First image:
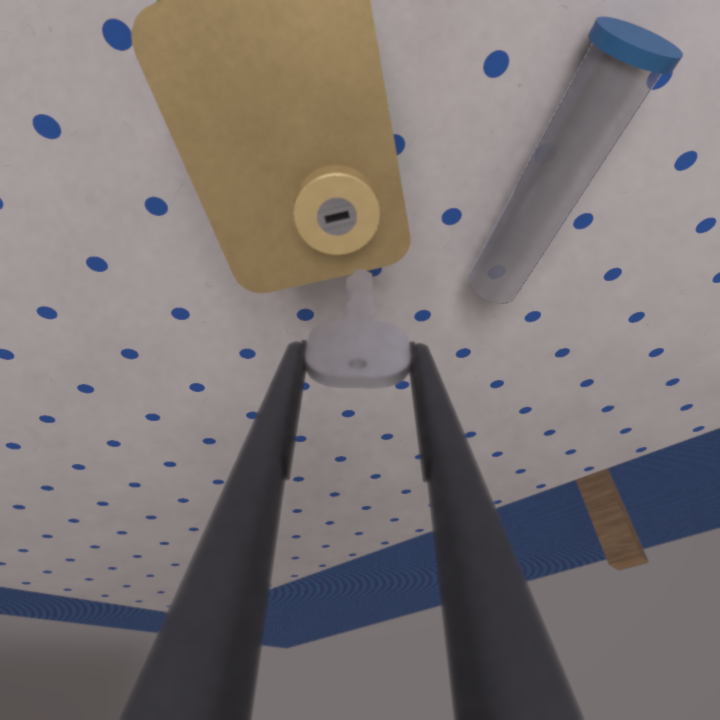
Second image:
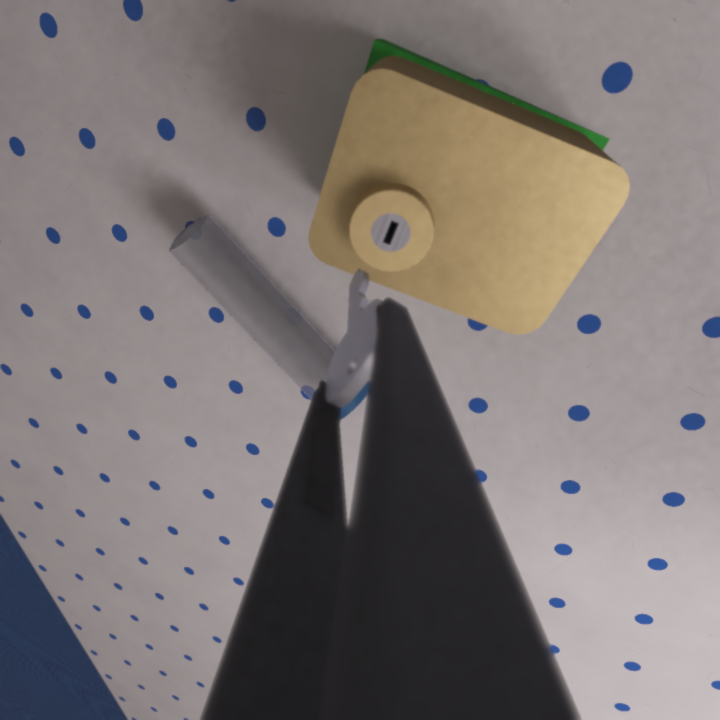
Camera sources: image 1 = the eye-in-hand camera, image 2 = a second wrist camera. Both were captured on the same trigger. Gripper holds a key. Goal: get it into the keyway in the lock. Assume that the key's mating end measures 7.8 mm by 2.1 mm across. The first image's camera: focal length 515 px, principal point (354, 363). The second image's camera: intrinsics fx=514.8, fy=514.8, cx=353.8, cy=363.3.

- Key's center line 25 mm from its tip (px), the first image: (358, 313)
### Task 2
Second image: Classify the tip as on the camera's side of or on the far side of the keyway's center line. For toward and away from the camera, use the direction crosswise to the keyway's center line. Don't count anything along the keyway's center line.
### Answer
Far side
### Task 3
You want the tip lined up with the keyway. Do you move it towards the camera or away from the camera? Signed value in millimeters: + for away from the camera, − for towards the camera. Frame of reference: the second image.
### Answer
-3.9
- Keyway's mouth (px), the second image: (390, 232)
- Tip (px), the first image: (359, 272)
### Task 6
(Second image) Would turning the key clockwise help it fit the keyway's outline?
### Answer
No.
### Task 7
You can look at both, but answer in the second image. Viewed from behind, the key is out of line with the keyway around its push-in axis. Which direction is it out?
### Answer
Clockwise
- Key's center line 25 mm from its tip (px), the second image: (358, 313)
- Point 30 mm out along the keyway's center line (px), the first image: (339, 261)
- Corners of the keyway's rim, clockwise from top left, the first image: (323, 215), (348, 210), (350, 218), (326, 223)
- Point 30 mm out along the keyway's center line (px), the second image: (383, 269)
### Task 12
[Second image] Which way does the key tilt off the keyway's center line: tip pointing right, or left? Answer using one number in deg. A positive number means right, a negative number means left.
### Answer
-7
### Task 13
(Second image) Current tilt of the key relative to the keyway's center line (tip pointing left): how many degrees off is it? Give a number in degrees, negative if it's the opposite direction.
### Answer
7
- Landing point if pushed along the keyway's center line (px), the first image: (354, 230)
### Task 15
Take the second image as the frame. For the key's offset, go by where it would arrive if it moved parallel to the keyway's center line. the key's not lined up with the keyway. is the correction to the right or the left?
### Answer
to the right
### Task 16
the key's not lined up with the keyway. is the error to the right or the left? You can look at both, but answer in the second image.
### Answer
to the left
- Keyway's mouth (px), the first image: (337, 217)
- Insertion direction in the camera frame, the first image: [-0.05, -0.65, 0.76]
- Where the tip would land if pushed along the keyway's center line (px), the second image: (369, 238)
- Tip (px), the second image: (359, 272)
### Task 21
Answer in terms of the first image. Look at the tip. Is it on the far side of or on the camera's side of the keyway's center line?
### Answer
Far side
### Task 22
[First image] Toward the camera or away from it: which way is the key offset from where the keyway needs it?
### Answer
Away
